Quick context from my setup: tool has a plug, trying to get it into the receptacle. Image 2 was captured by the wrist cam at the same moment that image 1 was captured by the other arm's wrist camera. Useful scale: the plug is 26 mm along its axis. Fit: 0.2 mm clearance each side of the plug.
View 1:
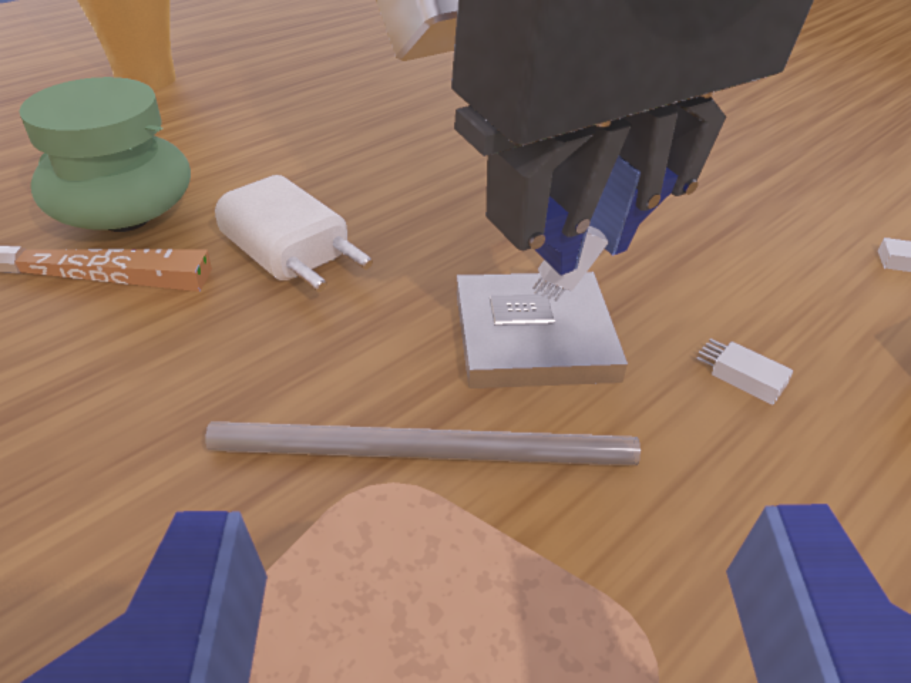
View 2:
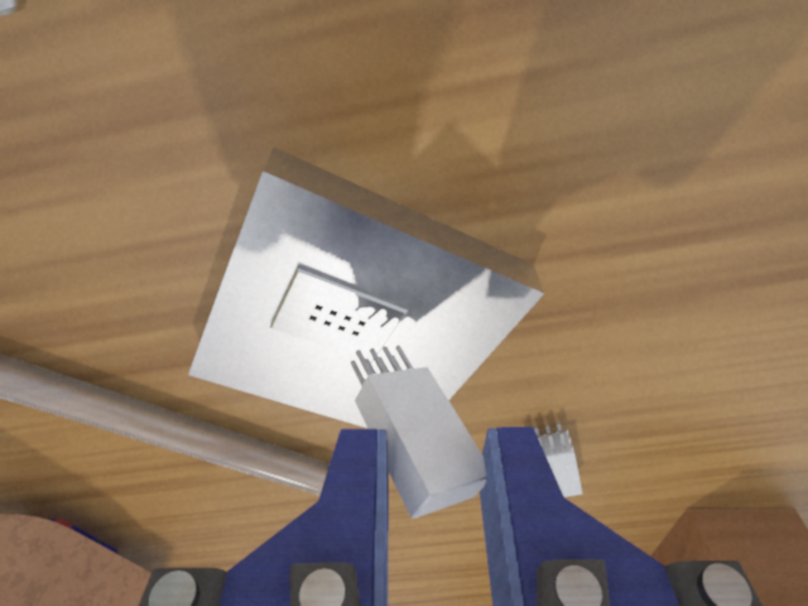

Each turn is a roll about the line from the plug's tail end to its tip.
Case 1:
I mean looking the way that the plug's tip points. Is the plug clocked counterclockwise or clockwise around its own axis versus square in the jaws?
clockwise
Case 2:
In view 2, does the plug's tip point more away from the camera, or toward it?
away
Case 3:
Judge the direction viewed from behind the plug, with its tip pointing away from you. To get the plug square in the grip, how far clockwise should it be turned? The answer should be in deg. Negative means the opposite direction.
-25
